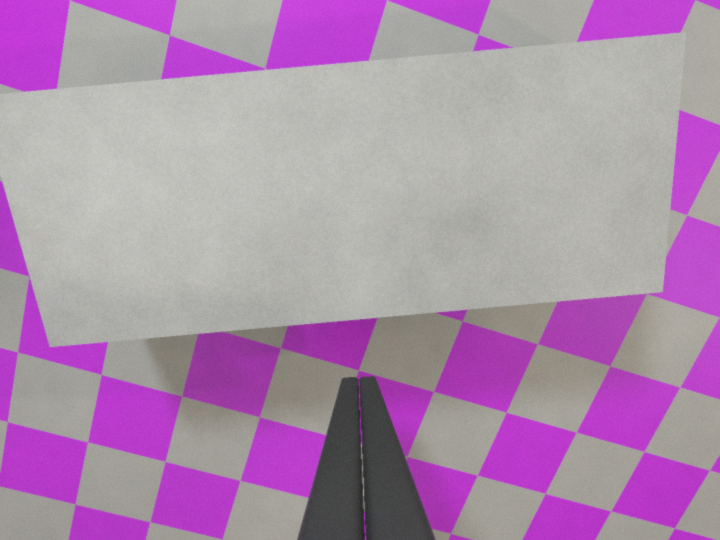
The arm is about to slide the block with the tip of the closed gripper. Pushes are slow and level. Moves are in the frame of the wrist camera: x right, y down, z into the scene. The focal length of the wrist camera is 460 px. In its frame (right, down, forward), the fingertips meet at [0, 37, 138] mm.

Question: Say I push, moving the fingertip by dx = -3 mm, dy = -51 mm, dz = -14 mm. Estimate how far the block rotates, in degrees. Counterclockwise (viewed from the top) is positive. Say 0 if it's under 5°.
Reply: 0

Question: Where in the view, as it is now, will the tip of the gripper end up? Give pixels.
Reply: [349, 216]

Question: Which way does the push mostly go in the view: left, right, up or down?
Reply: up

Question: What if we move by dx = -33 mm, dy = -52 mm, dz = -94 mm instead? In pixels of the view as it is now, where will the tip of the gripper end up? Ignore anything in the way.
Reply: [14, 110]

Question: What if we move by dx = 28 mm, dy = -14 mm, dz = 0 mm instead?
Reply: [451, 347]
